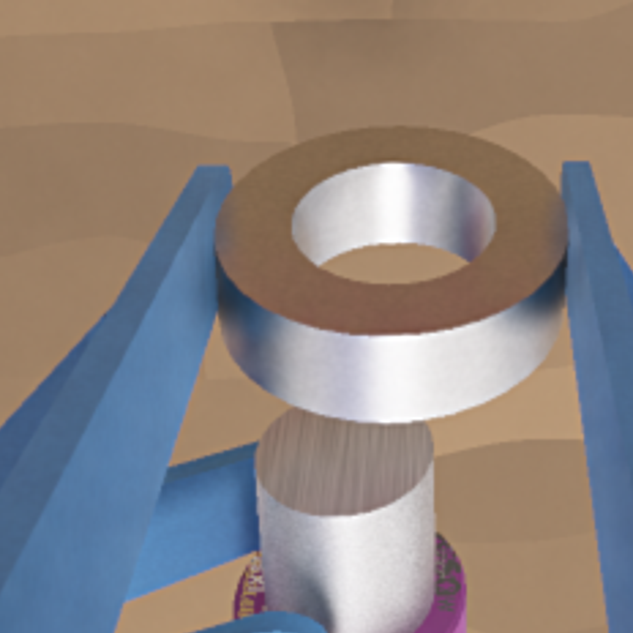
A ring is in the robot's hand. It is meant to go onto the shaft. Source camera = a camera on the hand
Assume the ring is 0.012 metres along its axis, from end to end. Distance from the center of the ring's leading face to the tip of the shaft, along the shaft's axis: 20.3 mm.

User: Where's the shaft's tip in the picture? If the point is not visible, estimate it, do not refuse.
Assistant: (345,450)
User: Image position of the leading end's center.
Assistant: (394,301)
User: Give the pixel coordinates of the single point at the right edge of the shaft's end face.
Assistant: (433,443)
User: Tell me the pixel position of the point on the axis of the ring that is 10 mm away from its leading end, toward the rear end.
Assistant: (394,231)
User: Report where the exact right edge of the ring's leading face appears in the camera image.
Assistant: (562,293)
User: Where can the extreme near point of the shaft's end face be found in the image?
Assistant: (345,516)
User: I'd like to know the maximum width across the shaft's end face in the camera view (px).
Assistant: 179 px
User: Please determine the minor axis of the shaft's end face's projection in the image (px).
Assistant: 124 px
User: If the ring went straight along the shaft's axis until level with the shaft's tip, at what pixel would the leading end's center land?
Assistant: (397,438)
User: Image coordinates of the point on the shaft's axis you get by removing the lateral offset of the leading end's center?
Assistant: (339,313)
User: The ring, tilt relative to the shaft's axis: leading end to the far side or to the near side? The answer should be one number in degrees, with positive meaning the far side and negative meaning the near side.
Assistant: 1.9
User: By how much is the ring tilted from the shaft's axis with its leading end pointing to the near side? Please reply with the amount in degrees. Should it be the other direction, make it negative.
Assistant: -1.9
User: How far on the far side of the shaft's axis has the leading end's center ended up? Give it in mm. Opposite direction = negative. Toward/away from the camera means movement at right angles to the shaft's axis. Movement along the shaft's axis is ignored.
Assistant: 1
